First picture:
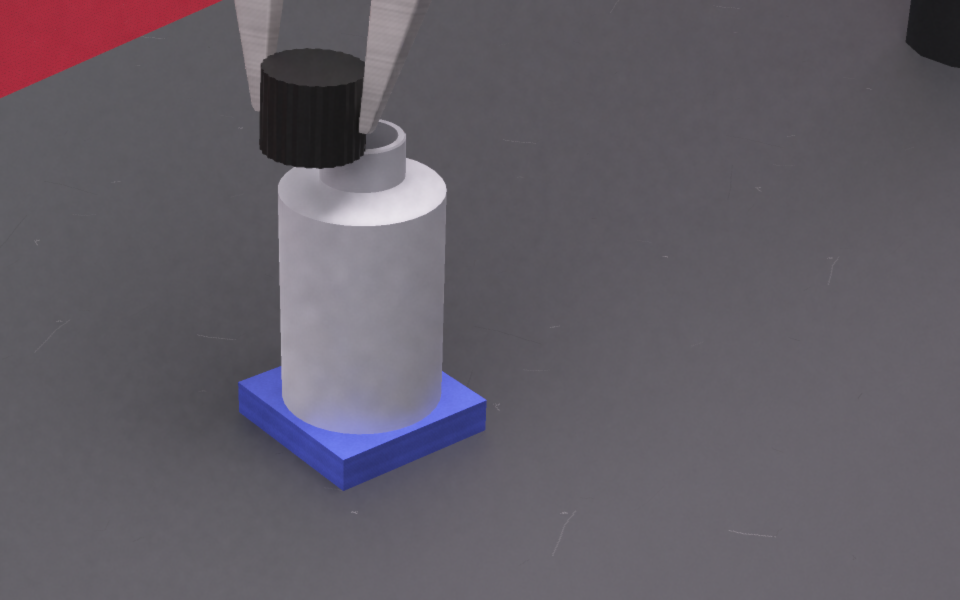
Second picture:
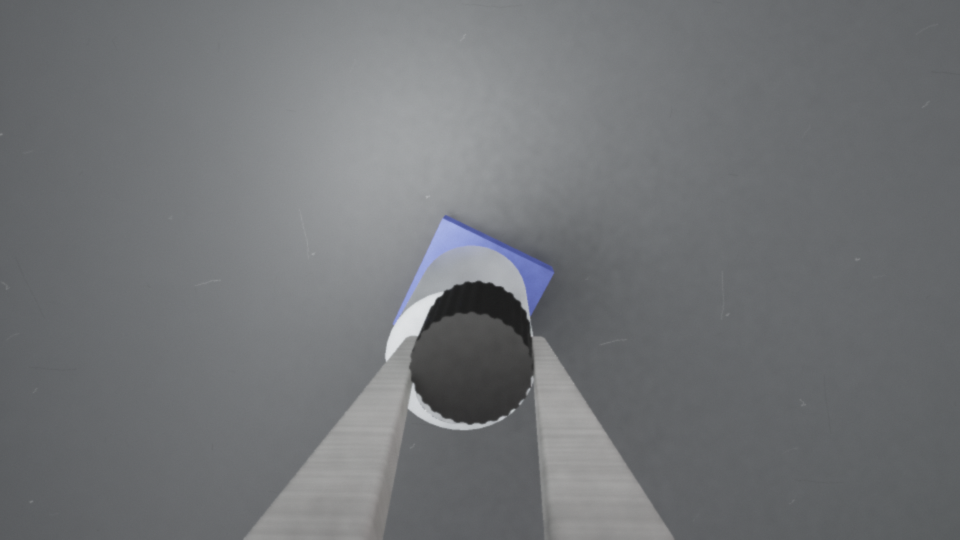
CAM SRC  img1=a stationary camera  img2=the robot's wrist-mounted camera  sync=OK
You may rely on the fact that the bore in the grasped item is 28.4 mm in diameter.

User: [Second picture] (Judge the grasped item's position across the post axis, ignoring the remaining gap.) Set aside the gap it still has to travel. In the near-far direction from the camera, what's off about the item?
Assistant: It's too near the camera.

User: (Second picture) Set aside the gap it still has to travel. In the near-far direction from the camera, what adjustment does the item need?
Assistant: Move it farther from the camera.

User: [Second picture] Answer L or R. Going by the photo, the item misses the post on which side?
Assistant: R

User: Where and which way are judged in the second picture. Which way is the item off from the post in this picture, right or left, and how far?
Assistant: Right, 3.9 mm

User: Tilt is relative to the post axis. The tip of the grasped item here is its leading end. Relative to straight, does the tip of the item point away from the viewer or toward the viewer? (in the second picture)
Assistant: toward

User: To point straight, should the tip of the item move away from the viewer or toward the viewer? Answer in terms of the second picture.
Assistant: away

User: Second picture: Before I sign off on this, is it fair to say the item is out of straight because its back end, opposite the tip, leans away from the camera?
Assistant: Yes
